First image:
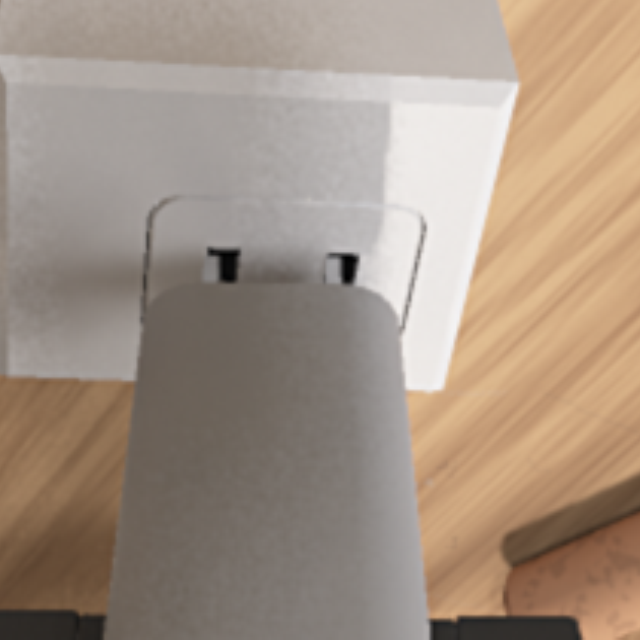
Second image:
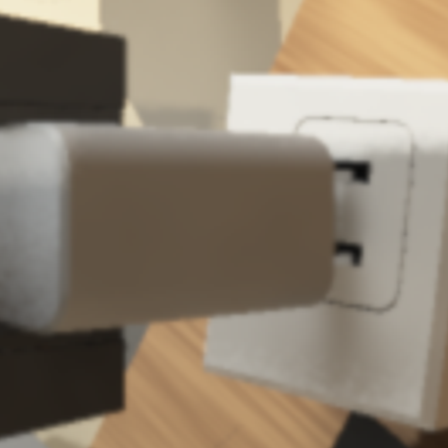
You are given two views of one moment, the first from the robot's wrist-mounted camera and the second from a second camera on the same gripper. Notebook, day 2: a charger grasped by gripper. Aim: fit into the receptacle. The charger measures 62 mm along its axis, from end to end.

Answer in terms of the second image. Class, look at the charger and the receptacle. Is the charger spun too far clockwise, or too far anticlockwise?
anticlockwise

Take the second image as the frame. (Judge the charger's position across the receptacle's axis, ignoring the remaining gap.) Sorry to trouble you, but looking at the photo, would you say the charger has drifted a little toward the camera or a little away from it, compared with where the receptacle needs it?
away

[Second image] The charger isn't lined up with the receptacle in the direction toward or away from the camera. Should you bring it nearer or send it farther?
Nearer

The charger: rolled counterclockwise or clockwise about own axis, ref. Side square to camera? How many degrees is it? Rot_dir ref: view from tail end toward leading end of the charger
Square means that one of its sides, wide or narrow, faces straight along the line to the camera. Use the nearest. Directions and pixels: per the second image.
clockwise, 2.3 degrees

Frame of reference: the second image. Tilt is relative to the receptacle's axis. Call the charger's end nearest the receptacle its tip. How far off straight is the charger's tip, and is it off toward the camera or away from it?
6.8°, toward the camera

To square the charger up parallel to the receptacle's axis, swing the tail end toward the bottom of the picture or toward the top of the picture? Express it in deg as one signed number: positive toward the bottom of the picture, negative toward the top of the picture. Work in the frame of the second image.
-2.5

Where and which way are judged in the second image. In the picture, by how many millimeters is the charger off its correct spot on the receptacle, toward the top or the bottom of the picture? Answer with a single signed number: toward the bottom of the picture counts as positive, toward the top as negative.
+1.0 mm

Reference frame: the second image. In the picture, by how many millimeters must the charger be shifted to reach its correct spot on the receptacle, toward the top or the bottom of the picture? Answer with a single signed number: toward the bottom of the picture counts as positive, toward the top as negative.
-1.0 mm
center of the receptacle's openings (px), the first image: x=280, y=277
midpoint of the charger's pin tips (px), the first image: x=271, y=277
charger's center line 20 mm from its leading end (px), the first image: x=269, y=422
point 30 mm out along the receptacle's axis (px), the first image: x=292, y=533
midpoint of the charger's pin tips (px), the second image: x=337, y=217
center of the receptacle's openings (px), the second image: x=344, y=211
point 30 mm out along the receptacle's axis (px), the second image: x=222, y=206
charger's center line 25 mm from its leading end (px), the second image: x=221, y=221
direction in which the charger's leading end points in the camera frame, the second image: [0.82, 0.00, 0.57]
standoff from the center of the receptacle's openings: 0.8 mm
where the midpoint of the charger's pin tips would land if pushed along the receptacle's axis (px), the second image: x=340, y=217
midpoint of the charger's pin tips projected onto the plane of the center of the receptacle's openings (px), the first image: x=271, y=272
